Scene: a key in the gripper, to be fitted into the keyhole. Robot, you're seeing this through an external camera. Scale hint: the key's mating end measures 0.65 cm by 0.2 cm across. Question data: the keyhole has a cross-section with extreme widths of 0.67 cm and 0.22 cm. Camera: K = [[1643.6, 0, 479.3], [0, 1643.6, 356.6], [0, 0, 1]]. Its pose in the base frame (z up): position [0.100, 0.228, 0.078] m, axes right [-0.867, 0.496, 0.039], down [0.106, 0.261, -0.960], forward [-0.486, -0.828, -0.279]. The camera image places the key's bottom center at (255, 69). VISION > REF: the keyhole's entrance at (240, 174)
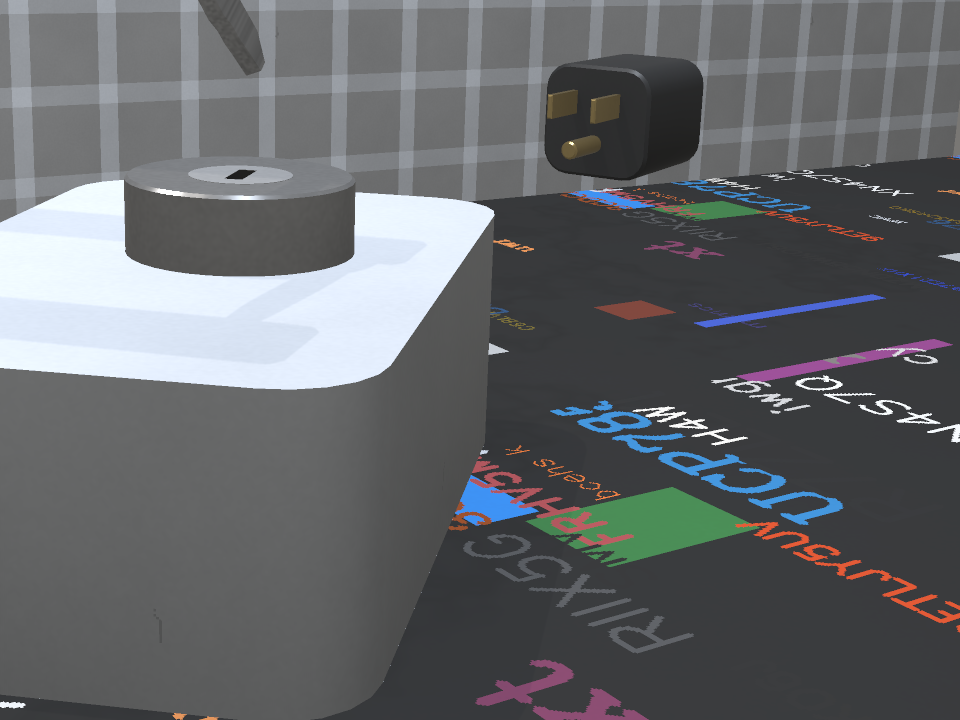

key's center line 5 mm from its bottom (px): (235, 32)
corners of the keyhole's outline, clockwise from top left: (223, 178), (239, 169), (257, 170), (242, 180)
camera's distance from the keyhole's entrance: 20.1 cm
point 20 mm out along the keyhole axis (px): (240, 5)
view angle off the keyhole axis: 79.9°
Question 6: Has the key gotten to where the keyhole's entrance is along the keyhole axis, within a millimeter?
no
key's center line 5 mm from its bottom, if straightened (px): (255, 25)
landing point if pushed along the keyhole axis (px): (255, 179)
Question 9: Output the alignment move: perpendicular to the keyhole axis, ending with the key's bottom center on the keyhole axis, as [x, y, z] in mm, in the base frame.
[0.6, -3.2, 0.0]
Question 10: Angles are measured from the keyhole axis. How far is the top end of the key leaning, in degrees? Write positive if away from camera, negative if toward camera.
-17.8°
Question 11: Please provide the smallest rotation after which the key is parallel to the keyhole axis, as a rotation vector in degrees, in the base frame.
[5, -32, 0]
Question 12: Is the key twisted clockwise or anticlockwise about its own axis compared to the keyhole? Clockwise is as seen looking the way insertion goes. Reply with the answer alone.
clockwise
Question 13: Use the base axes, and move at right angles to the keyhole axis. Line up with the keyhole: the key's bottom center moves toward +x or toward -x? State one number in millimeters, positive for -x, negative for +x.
-1
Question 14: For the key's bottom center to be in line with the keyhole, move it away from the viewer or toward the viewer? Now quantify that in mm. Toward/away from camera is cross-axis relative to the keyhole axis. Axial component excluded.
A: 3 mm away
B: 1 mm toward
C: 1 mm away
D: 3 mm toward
A
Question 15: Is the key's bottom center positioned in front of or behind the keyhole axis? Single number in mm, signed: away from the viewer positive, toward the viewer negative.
-3
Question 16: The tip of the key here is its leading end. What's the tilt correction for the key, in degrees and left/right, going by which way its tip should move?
27.9° left
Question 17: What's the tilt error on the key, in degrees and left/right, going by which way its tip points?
27.9° right
